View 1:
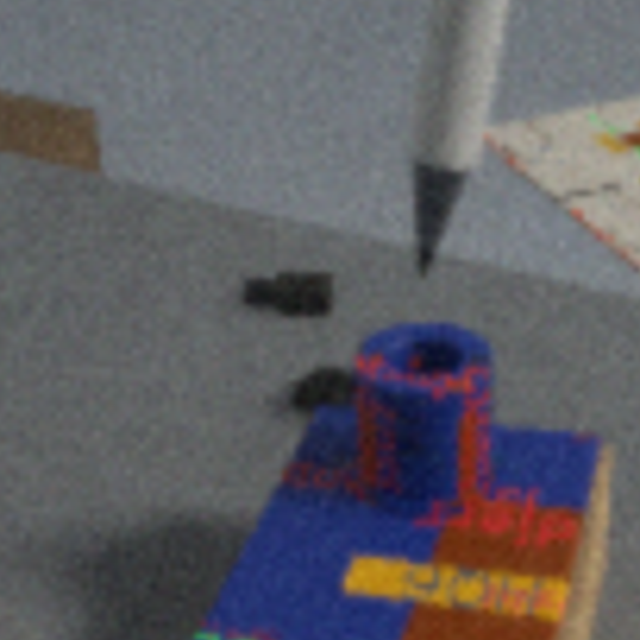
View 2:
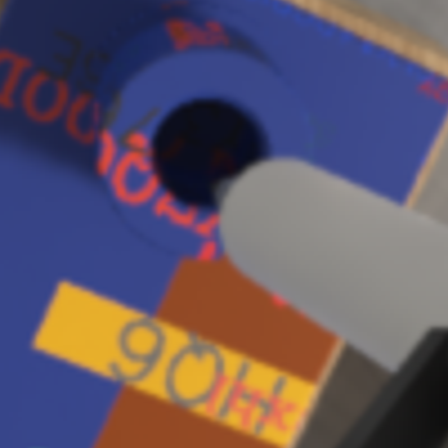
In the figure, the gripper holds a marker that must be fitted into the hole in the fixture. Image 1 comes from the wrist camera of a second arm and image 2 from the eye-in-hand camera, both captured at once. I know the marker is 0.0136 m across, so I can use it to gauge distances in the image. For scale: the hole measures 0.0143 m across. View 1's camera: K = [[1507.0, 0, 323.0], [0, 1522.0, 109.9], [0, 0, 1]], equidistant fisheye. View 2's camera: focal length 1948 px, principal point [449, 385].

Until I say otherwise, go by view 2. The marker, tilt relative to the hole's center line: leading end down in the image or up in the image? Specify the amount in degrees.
3° down
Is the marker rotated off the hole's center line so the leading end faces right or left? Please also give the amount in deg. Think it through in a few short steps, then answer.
Leading end at [218, 187]
50 mm back along its center line: [368, 270]
If it were straight, that would be at [261, 306]
The difference has a component of 109.2 px right
At about 10.6 px/mm, that's 109.2 / 10.6 = 10.3 mm
Its back end leans asin(10.3 / 50) = 12° that way, so its leading end points left
So: 12° left
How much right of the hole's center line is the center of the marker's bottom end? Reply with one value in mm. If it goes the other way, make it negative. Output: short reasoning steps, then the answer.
Leading end at [218, 187], hole at [207, 155]
Gap along the axis ≈ 17.7 mm
Pushed straight in, it lands at [207, 156]
Its miss has a component of 0.1 px right
Scale that way ≈ 8.0 px/mm
Offset = 0.1 / 8.0 = 0.0 mm
So: 0.0
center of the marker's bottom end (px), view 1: [421, 275]
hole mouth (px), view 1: [423, 356]
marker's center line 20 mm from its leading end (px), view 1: [439, 174]
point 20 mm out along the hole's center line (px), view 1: [421, 264]
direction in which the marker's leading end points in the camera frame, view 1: [-0.14, 0.95, 0.29]
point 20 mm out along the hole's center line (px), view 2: [219, 191]
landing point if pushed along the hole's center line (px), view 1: [423, 356]
